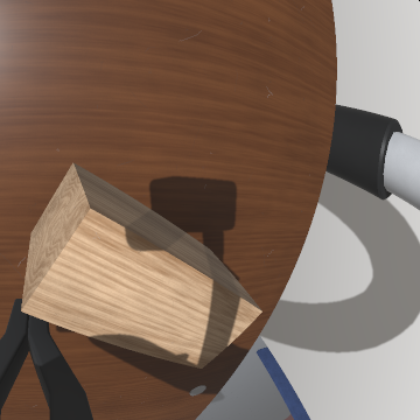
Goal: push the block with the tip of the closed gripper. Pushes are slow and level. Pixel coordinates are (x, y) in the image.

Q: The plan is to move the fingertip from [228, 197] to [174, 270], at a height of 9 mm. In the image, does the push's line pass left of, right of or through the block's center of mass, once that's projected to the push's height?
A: Right of it

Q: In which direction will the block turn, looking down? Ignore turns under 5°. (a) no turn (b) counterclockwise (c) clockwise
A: c
